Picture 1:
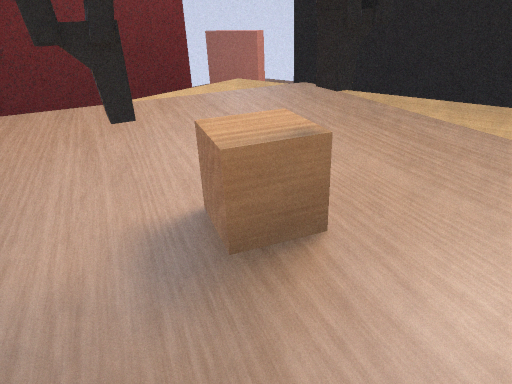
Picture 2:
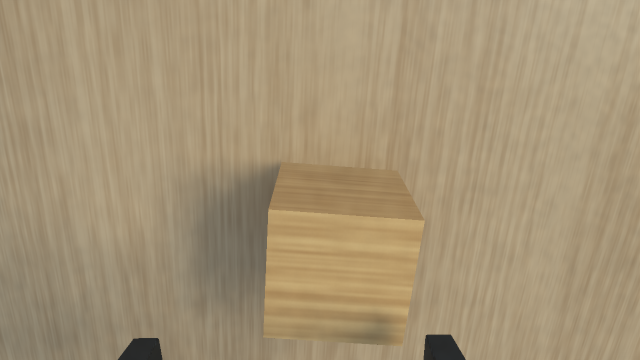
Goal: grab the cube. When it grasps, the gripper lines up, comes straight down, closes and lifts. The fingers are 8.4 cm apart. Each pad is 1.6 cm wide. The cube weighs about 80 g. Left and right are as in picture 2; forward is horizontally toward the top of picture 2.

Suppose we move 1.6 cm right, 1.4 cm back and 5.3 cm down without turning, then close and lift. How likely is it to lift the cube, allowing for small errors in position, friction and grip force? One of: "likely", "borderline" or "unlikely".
borderline

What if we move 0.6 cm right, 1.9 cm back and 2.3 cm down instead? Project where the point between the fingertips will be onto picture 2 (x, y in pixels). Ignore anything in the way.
[312, 352]

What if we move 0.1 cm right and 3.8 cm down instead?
[300, 288]

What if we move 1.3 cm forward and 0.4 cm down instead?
[292, 314]
